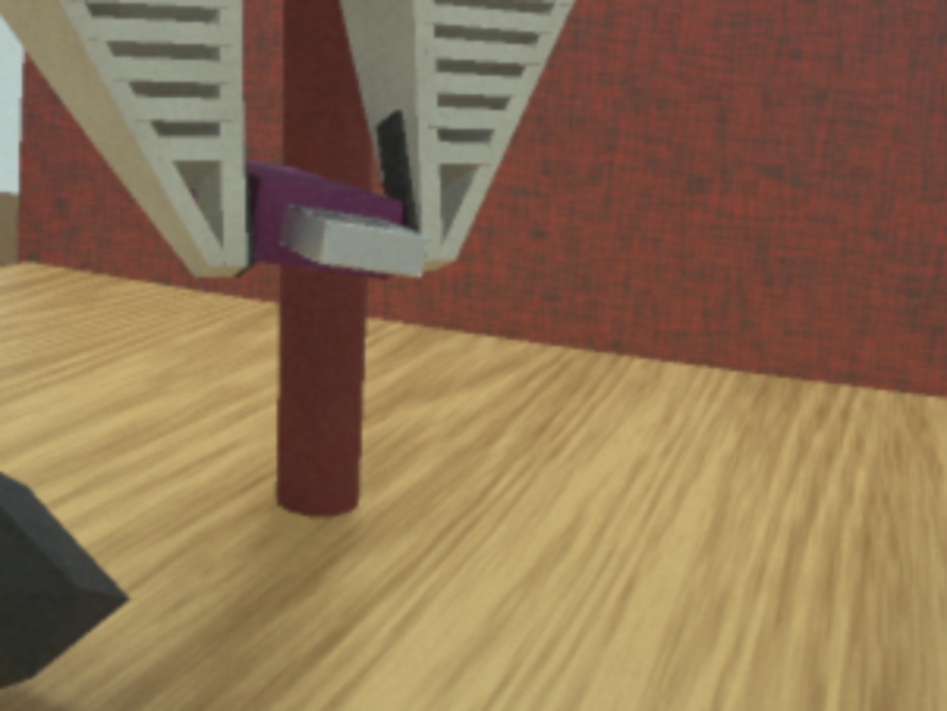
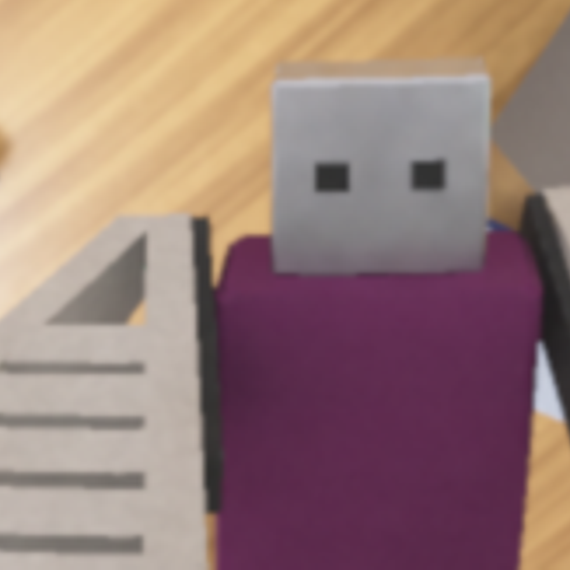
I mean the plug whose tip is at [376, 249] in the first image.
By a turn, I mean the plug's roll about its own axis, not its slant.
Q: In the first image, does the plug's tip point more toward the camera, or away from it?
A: Toward

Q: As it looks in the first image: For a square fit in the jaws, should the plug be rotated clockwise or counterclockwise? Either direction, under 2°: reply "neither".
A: Counterclockwise

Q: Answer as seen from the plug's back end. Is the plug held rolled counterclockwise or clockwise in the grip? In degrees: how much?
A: Counterclockwise, 9°
